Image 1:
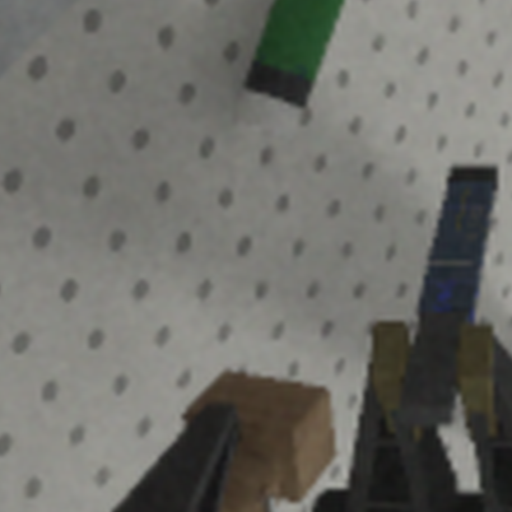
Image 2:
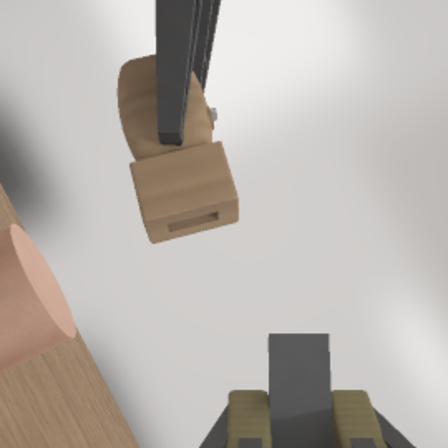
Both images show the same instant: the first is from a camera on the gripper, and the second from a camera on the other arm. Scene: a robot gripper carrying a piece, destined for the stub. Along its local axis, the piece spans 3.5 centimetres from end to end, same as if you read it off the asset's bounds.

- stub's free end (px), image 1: (425, 416)
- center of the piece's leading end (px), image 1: (280, 412)
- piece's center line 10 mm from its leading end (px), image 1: (247, 450)
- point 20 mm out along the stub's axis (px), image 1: (410, 490)
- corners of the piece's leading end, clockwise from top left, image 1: (222, 368), (330, 386), (338, 457), (233, 437)
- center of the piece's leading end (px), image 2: (193, 222)
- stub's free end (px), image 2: (298, 335)
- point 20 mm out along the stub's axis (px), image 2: (294, 210)
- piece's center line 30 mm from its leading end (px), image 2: (157, 87)
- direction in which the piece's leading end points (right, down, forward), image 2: [0.27, 0.89, -0.37]
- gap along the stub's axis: 24 mm
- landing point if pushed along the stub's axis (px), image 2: (189, 356)
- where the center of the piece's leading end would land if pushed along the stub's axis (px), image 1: (311, 327)
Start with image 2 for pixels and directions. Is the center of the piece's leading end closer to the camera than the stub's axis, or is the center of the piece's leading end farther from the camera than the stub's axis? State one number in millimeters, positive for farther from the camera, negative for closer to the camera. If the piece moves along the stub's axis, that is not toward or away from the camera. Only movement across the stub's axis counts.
17
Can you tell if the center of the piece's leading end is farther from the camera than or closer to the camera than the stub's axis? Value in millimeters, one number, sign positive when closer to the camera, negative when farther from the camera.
-17
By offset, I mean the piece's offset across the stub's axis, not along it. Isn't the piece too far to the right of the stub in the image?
No
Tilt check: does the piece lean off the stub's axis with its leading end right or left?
right
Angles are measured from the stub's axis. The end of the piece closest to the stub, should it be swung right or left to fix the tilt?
It should be swung left.
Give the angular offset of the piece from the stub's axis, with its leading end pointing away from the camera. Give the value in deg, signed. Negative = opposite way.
-1
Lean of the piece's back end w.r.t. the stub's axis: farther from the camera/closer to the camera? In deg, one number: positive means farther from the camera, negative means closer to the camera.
1
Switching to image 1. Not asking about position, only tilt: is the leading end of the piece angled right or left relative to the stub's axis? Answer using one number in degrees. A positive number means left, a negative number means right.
-15
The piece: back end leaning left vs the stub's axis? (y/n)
yes
